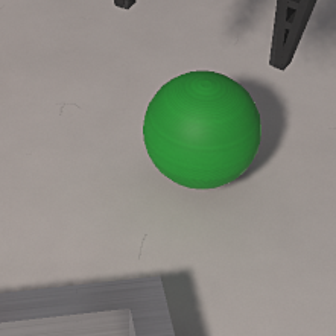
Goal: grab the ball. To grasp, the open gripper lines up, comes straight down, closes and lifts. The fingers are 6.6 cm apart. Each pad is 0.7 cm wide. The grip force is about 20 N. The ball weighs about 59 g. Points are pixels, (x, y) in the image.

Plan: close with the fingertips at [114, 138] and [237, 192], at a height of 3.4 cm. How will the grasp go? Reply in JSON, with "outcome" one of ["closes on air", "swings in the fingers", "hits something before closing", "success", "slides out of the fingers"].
{"outcome": "closes on air"}
